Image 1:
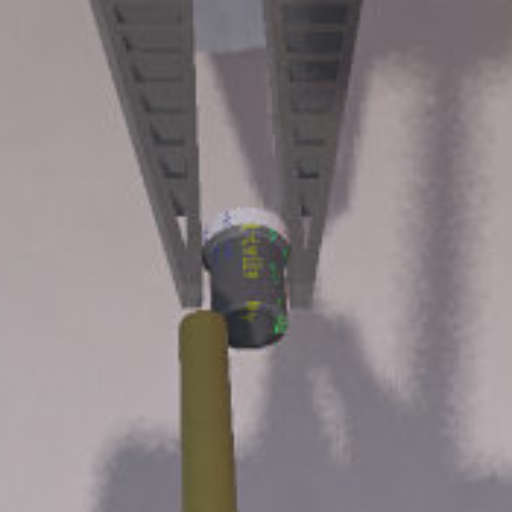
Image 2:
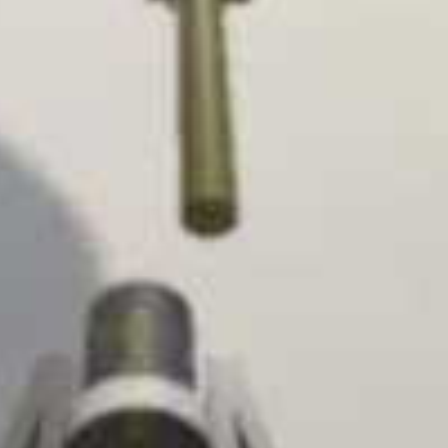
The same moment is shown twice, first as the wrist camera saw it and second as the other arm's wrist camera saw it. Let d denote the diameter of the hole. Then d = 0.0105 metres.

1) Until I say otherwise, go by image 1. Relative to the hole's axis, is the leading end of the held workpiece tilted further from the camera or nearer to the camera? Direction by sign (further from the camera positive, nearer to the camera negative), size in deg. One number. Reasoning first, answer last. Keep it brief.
Leading end at (202, 328)
30 mm back along its center line: (207, 448)
If it were straight, that would be at (208, 469)
The difference has a component of 17.9 px nearer to the camera
At about 3.21 px/mm, that's 17.9 / 3.21 = 5.6 mm
Its rear end leans asin(5.6 / 30) = 11° that way, so its leading end points further from the camera
Answer: 11

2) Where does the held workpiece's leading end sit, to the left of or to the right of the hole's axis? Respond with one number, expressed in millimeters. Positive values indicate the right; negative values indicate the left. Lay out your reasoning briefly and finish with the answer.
Leading end at (202, 328), hole at (249, 326)
Gap along the axis ≈ 9.1 mm
Pushed straight in, it lands at (201, 290)
Its miss has a component of 46.5 px to the left
Scale that way ≈ 5.28 px/mm
Offset = 46.5 / 5.28 = 8.8 mm
Answer: -8.8

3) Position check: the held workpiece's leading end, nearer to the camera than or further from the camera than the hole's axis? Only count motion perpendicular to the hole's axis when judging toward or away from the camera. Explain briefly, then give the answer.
Image 1: leading end at (202, 328), hole at (249, 326)
Image 2: leading end at (209, 218), hole at (140, 321)
Let g be the gap along the axis, d the offset away from image 1's camera, and s the offset to the right in image 1
s ≈ -8.8 mm
In image 1 it looks -0.2 mm out along the axis: 0.78 g + 0.63 d + 0.02 s = -0.2
In image 2 it looks 14.0 mm out along the axis: 0.7 g - 0.72 d + 0.06 s = 14.0
Solving: g = 9.1 mm, d = -11.3 mm
Answer: Nearer

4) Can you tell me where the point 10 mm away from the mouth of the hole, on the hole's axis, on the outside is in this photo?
(252, 368)

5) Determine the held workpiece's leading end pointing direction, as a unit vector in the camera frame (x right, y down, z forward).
[-0.02, -0.77, 0.64]

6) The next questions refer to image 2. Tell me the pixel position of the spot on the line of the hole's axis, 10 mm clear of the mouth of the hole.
(141, 271)

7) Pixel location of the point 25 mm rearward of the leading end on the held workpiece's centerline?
(204, 101)

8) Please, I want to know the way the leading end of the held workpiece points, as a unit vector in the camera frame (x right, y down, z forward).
[0.00, 0.57, -0.82]

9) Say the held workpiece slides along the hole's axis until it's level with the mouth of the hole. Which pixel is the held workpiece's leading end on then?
(212, 261)

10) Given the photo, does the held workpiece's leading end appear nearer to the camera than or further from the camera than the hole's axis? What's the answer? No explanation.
Nearer

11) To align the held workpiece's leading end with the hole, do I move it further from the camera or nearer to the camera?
Further
